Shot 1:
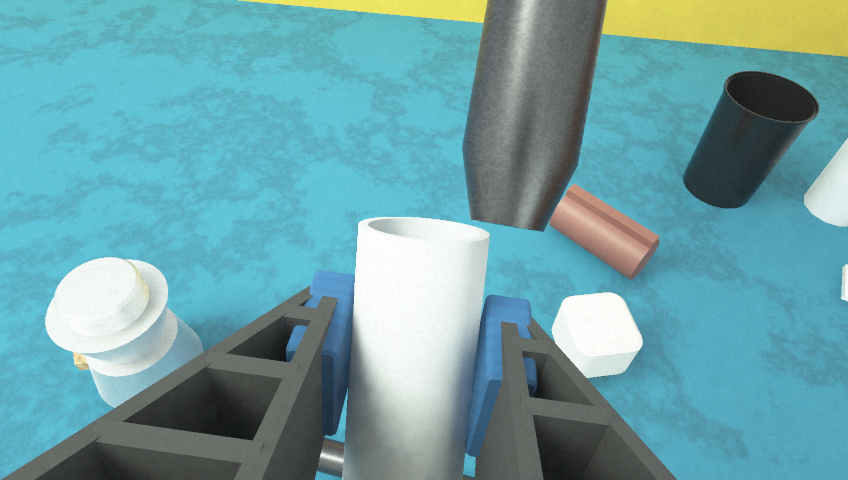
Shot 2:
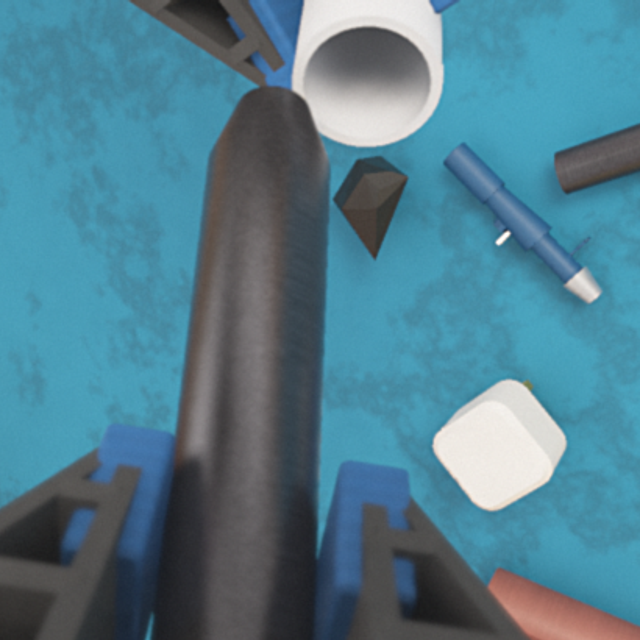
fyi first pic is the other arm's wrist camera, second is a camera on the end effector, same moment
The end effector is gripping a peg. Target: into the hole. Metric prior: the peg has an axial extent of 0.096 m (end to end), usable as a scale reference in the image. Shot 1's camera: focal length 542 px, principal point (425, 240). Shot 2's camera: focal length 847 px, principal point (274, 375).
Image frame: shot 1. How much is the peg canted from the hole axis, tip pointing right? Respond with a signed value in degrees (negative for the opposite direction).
-4
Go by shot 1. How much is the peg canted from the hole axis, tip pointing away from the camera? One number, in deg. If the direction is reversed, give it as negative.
-9
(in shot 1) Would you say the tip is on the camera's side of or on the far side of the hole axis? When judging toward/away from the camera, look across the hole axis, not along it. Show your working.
Shot 1: tip at (506, 225), hole at (424, 228)
Shot 2: tip at (273, 114), hole at (366, 85)
Let g be the gap along the axis, d the offset away from shot 1's camera, and s the offset to the right in shot 1
s ≈ 12.3 mm
In shot 1 it looks 1.4 mm out along the axis: 0.99 g + 0.17 d - 0.01 s = 1.4
In shot 2 it looks -12.8 mm across the axis (right is positive): 0.61 d - 0.79 s = -12.8
Solving: g = 2.4 mm, d = -5.1 mm
=> Camera's side
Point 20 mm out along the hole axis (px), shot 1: (436, 97)
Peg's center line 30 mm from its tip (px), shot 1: (543, 19)
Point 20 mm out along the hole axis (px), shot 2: (359, 181)
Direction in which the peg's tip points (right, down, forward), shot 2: [0.06, -0.89, 0.45]
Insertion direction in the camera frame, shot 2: [0.11, -0.80, 0.59]
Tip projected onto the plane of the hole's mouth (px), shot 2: (275, 103)
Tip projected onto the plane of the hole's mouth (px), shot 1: (504, 242)
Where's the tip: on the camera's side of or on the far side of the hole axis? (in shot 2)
Far side
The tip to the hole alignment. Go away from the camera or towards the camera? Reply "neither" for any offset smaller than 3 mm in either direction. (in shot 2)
Towards
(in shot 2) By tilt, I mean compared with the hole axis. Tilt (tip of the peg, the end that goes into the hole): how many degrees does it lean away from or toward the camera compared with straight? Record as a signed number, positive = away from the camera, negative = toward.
-10°
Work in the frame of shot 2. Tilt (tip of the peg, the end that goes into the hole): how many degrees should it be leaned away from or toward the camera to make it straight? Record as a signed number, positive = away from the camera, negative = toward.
10°
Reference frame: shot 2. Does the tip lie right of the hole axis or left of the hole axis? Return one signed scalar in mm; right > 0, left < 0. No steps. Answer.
-12.4
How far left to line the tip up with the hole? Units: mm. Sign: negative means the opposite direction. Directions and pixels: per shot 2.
-12.4
